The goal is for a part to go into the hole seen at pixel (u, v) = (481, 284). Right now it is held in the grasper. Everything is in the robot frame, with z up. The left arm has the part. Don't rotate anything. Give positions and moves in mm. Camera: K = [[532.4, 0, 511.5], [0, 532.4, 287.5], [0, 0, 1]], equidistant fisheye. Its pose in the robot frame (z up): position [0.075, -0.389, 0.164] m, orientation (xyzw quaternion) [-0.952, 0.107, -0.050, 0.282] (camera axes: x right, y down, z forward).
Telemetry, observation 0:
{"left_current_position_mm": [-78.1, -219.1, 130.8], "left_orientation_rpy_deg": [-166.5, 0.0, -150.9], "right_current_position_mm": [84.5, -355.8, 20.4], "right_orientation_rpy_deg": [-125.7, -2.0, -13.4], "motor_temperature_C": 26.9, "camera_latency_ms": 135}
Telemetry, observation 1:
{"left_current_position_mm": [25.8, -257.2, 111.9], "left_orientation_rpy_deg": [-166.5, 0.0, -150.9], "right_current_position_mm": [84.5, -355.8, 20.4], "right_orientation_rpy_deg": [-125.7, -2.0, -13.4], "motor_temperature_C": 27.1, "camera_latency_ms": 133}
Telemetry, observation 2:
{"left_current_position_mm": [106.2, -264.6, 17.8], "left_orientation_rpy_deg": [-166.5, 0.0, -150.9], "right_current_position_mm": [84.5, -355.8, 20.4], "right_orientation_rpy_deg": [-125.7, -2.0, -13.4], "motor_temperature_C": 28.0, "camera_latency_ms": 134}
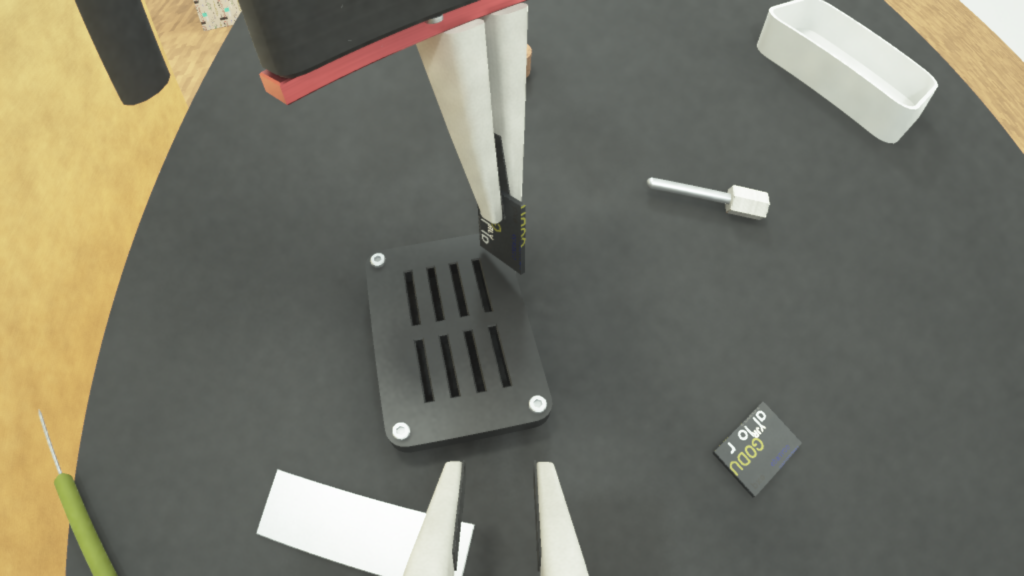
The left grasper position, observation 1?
[25.8, -257.2, 111.9]
